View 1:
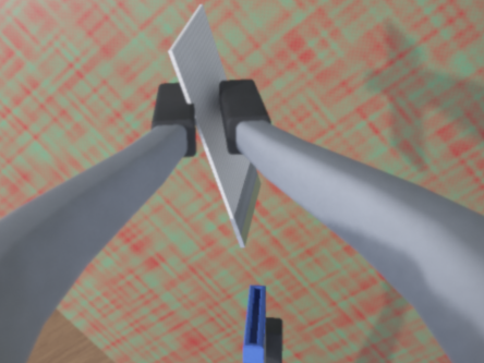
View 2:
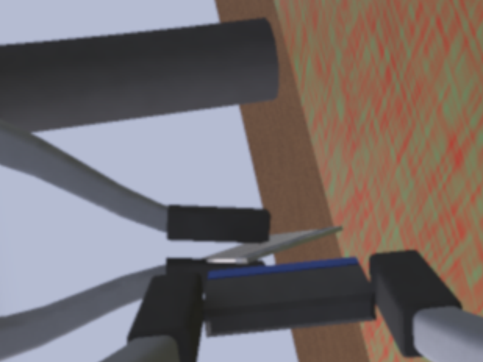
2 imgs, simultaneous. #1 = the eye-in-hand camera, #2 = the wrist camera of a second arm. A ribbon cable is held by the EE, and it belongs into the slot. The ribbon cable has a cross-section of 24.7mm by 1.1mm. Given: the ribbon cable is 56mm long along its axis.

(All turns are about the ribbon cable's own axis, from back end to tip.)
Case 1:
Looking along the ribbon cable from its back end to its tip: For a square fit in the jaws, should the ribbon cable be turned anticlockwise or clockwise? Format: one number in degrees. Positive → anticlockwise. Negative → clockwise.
+17
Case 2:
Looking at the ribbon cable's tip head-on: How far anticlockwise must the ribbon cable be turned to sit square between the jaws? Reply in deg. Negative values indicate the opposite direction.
-17
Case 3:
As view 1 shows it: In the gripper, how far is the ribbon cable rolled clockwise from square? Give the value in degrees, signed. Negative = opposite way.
+17
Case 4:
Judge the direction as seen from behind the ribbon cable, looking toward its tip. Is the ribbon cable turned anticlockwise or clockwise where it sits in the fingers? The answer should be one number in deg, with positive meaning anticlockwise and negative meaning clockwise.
-17
